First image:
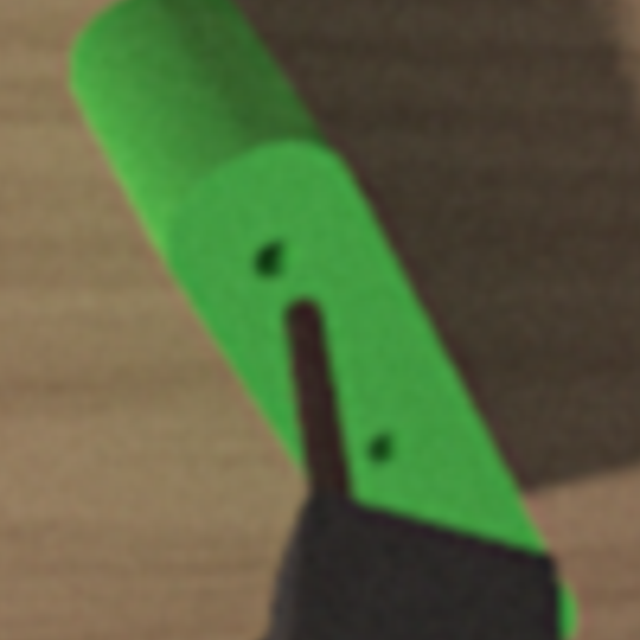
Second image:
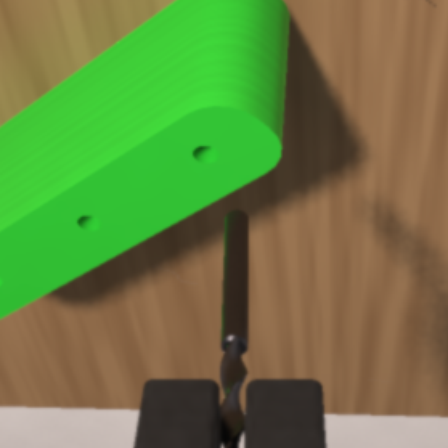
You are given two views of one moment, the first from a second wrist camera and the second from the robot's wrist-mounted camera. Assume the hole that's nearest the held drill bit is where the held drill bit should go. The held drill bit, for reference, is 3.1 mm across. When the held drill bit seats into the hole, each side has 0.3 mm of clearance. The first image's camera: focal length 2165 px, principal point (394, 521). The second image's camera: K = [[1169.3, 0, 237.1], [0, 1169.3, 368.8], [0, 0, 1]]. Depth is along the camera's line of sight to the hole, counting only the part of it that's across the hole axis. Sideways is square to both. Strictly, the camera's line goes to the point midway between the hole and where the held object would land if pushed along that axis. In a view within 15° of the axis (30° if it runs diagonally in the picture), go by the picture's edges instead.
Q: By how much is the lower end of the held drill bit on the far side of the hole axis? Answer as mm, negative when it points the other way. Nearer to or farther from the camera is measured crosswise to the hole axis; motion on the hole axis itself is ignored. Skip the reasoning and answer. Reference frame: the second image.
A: -6

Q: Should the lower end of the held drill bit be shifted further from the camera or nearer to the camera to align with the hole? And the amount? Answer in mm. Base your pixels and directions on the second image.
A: 6 mm further

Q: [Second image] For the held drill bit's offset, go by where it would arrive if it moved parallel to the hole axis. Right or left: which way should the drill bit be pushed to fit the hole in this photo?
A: It should be pushed to the left.

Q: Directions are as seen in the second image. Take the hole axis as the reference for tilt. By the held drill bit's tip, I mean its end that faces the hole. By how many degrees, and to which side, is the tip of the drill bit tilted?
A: 1.7° to the left

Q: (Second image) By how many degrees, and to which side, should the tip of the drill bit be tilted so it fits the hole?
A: 1.7° to the right

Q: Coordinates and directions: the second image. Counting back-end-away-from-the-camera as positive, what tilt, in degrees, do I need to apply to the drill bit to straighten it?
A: 18.2 degrees

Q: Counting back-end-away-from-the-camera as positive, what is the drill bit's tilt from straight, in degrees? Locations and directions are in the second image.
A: -18.2 degrees
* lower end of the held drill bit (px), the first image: (302, 312)
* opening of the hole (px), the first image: (274, 259)
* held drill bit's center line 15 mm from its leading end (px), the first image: (320, 428)
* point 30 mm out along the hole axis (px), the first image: (425, 510)
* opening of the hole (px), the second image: (205, 154)
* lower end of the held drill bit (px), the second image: (237, 218)
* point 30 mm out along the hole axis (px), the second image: (186, 339)
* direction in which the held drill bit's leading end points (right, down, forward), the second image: [0.01, -0.67, 0.75]
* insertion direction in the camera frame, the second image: [0.07, -0.86, 0.50]
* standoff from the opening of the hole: 15 mm
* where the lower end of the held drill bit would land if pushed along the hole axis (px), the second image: (244, 129)
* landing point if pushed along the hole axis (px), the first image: (231, 195)
